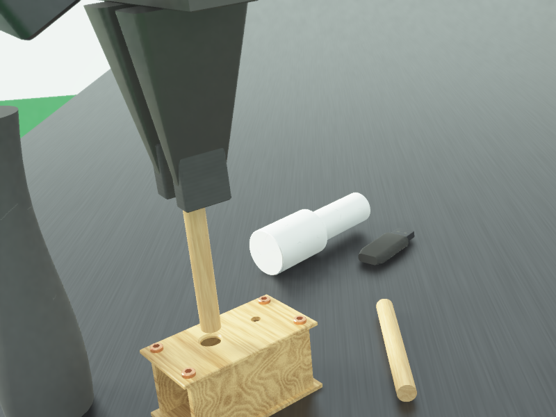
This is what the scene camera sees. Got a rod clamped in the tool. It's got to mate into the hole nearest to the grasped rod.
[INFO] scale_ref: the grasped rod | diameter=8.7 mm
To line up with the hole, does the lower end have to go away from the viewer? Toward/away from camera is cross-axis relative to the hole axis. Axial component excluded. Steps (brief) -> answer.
Lower end at (211, 327), hole at (210, 339)
Gap along the axis ≈ 7.8 mm
Pushed straight in, it lands at (213, 342)
Its miss has a component of 3.6 px toward the viewer
Scale that way ≈ 1.2 px/mm
Offset = 3.6 / 1.2 = 3.0 mm
Answer: Yes
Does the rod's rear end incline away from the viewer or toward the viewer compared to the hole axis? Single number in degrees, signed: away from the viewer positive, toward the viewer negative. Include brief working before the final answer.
Lower end at (211, 327)
50 mm back along its center line: (195, 223)
If it were straight, that would be at (196, 218)
The difference has a component of 4.1 px toward the viewer
At about 0.92 px/mm, that's 4.1 / 0.92 = 4.5 mm
Its rear end leans asin(4.5 / 50) = 5° that way, so its lower end points away from the viewer
Answer: -5
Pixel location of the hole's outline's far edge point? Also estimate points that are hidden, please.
(209, 334)
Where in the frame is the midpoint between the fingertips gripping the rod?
(194, 196)
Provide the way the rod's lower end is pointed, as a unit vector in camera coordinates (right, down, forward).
[0.08, 0.89, 0.45]
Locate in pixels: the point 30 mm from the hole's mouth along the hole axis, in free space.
(201, 277)
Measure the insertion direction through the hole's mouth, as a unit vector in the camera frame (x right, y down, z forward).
[0.09, 0.93, 0.36]
